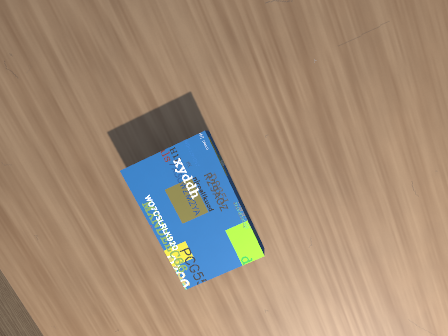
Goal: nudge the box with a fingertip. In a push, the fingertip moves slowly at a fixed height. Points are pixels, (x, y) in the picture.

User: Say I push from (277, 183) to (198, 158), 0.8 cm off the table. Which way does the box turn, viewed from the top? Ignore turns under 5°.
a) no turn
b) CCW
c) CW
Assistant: b
